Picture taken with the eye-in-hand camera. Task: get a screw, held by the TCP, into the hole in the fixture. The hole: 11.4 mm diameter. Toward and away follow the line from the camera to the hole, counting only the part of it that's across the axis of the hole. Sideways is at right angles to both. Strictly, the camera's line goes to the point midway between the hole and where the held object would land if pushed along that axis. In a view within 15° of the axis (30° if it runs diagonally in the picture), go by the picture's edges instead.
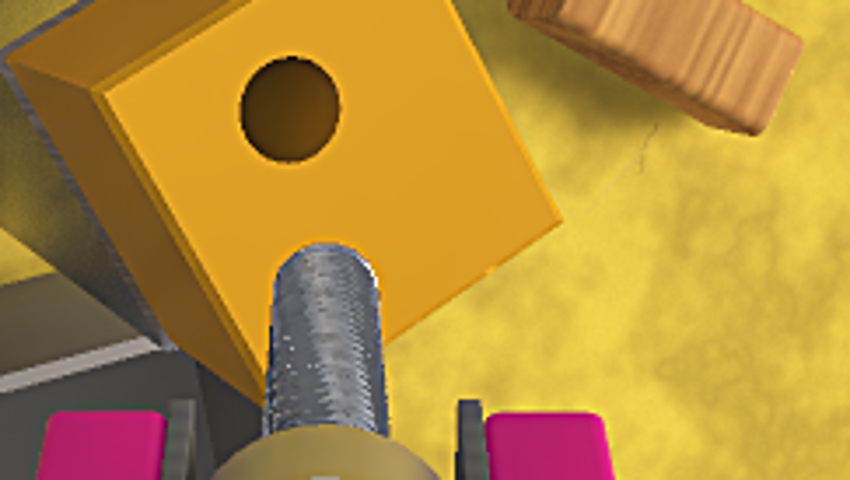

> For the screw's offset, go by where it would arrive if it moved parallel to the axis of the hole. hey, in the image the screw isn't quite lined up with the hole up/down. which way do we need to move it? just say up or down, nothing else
up

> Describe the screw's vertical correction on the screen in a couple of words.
Move it up

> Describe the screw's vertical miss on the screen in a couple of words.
Too far down

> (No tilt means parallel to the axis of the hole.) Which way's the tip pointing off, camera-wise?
Away from the camera.

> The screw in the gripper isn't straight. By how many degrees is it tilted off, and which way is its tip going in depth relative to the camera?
16°, tip away from the camera

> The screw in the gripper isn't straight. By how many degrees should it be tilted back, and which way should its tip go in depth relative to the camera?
16°, tip toward the camera

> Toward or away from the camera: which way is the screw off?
Toward the camera

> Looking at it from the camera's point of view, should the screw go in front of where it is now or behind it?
behind

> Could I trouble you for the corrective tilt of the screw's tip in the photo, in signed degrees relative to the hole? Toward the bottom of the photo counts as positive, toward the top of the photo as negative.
+16°
